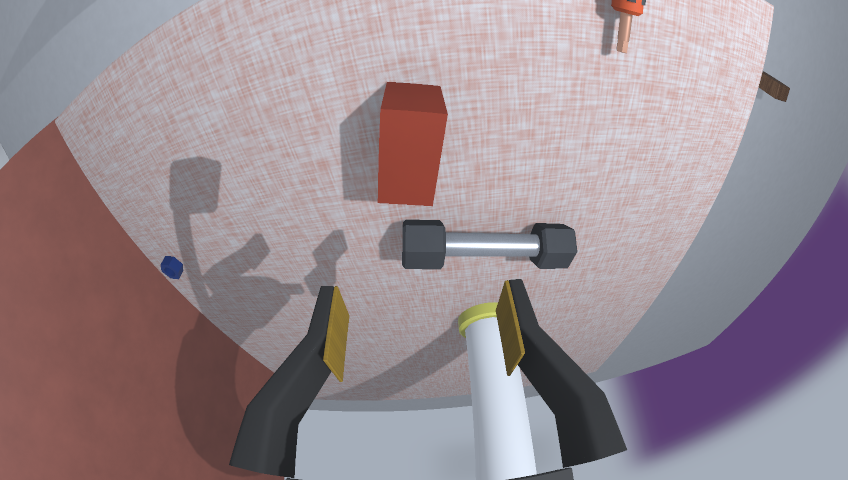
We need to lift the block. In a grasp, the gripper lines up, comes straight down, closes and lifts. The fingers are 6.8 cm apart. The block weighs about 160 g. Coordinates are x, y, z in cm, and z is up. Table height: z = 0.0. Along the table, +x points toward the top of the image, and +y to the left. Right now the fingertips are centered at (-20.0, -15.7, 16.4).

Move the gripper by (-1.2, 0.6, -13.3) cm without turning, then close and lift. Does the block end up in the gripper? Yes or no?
Yes
